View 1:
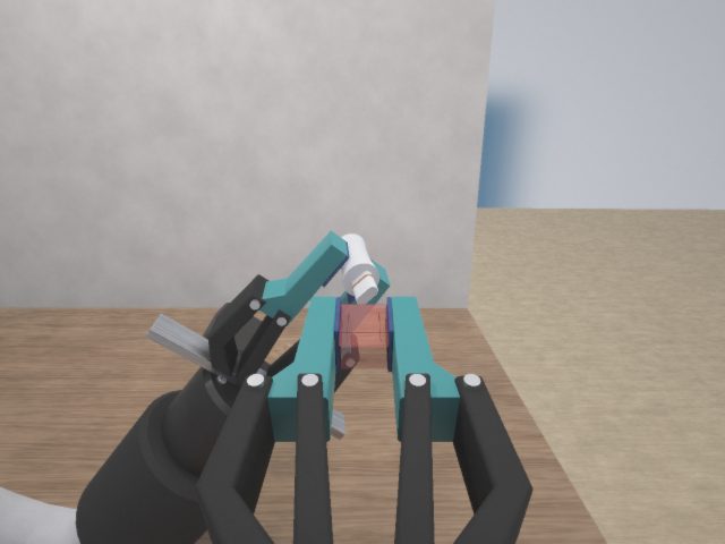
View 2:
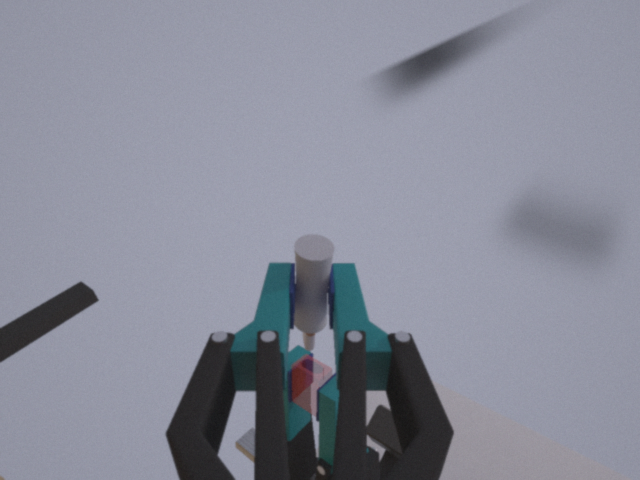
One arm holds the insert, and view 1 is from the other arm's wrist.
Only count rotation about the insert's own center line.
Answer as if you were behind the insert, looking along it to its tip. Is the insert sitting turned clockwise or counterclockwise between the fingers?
Counterclockwise
